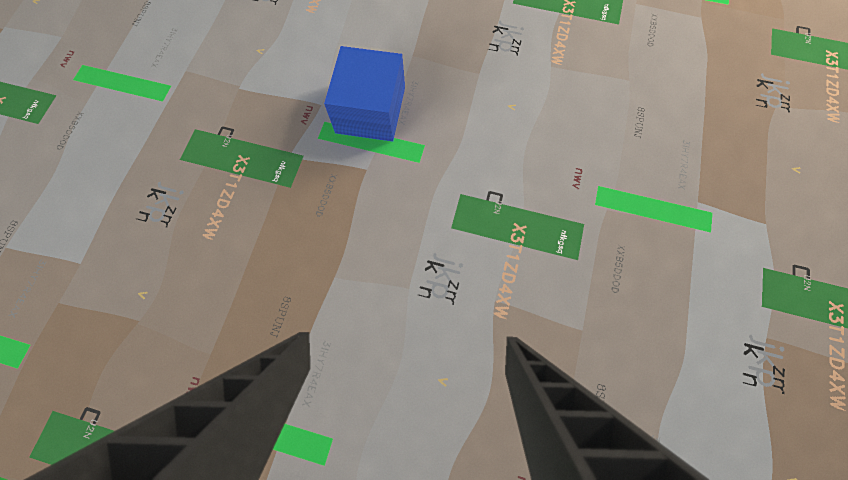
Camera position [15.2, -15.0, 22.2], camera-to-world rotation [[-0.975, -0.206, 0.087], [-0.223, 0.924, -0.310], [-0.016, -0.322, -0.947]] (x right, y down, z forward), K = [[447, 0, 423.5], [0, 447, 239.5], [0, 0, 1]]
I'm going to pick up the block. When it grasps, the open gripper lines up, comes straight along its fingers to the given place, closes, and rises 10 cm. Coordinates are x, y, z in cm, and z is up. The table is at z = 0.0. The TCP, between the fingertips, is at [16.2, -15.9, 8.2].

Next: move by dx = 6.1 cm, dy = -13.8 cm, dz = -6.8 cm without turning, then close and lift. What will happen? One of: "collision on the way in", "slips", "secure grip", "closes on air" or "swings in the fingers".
secure grip

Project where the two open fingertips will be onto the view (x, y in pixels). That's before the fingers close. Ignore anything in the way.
[312, 89] and [419, 91]

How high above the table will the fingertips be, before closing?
1.4 cm

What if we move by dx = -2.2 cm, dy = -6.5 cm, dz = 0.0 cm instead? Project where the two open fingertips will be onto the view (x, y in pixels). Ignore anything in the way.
[426, 179] and [600, 181]

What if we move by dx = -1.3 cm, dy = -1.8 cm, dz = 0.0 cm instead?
[367, 301] and [557, 305]

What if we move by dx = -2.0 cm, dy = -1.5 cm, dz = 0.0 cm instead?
[384, 318] and [576, 322]

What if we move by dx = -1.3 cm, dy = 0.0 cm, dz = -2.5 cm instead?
[361, 364] and [529, 368]
